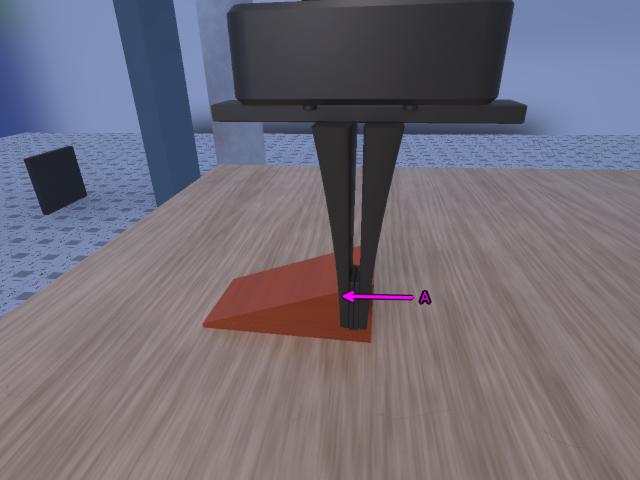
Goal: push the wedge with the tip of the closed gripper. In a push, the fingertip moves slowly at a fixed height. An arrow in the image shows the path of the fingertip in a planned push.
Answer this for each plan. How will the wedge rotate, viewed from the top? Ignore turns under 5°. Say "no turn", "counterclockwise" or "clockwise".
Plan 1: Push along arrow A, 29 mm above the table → clockwise
